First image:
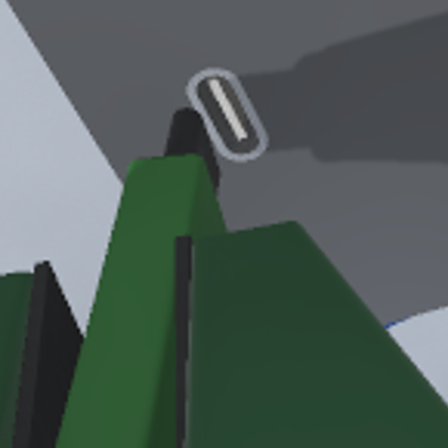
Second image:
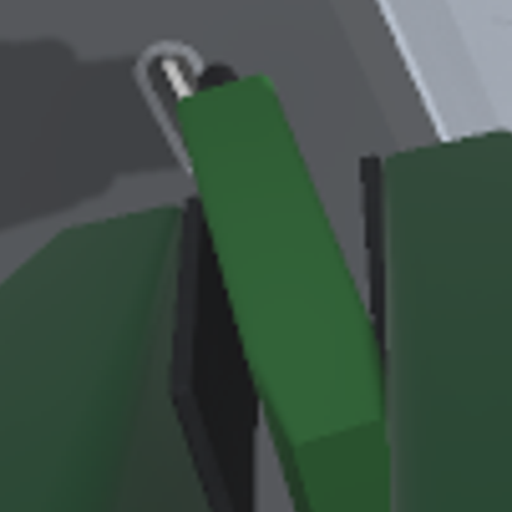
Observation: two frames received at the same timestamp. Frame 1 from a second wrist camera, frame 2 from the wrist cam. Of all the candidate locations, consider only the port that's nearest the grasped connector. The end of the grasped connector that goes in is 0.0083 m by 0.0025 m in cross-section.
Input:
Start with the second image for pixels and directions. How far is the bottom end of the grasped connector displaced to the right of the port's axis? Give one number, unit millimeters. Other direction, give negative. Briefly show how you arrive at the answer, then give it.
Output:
Tip at (229, 122), port at (190, 111)
Gap along the axis ≈ 2.9 mm
Pushed straight in, it lands at (230, 101)
Its miss has a component of 39.5 px right
Scale that way ≈ 15.77 px/mm
Offset = 39.5 / 15.77 = 2.5 mm
So: 2.5

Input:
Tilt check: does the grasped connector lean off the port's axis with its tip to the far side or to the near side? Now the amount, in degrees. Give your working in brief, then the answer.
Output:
Tip at (229, 122)
30 mm back along its center line: (311, 360)
If it were straight, that would be at (216, 399)
The difference has a component of 40.2 px to the near side
At about 16.96 px/mm, that's 40.2 / 16.96 = 2.4 mm
Its tail end leans asin(2.4 / 30) = 5° that way, so its tip points to the far side
So: 5° to the far side

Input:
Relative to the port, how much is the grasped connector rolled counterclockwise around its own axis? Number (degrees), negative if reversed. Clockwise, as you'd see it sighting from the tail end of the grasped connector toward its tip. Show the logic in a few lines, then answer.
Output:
Across its tip, its midline runs from (210, 128) to (248, 116)
Matched to the port, that would run from (211, 131) to (247, 113)
So it's rolled about 10° clockwise
So: -10
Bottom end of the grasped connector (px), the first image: (197, 144)
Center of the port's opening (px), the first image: (228, 115)
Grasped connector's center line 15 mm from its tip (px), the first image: (168, 287)
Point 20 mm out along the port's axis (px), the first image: (240, 295)
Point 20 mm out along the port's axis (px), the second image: (176, 274)
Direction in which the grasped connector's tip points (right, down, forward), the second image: [-0.16, -0.45, 0.88]
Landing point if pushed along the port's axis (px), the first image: (196, 122)
